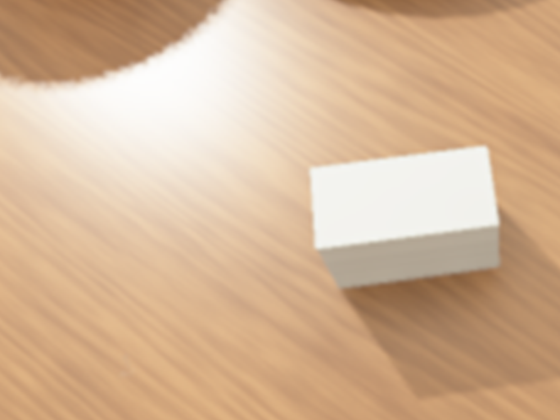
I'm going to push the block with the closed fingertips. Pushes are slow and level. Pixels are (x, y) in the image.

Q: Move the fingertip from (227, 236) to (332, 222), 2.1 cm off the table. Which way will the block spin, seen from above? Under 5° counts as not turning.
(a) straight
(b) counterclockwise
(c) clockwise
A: a

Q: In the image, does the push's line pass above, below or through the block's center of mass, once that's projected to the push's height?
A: Through it

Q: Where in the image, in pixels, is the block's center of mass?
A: (409, 220)

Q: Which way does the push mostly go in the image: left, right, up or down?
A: right
